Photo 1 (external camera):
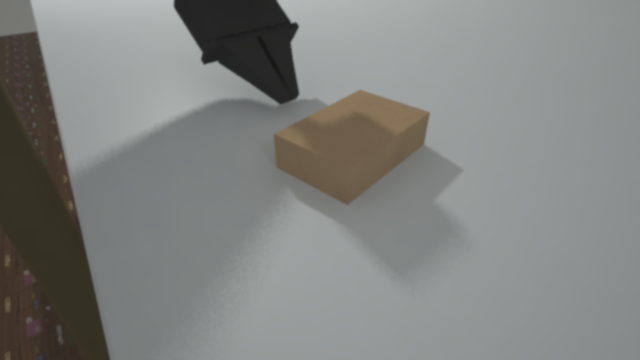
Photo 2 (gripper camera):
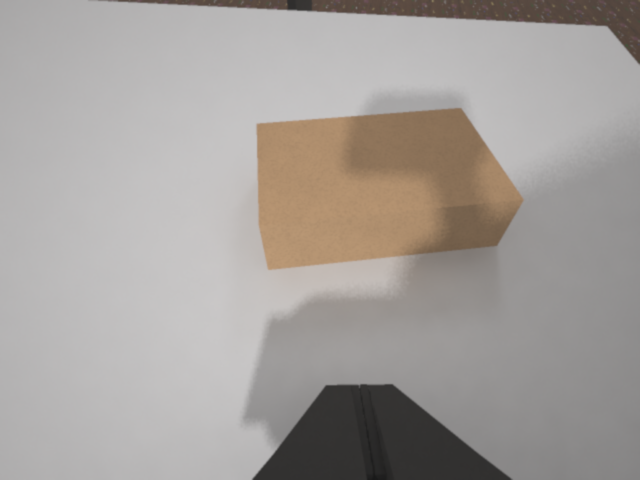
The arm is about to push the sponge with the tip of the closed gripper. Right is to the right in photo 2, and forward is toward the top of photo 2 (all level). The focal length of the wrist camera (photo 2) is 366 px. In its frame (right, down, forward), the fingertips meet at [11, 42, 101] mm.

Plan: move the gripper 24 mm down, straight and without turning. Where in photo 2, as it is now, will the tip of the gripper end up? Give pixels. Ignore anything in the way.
[353, 415]

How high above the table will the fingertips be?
-14 mm

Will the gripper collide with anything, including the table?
Yes

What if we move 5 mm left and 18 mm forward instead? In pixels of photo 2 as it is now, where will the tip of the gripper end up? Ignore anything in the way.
[338, 330]

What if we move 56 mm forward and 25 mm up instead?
[352, 187]

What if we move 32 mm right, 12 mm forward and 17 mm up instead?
[483, 323]
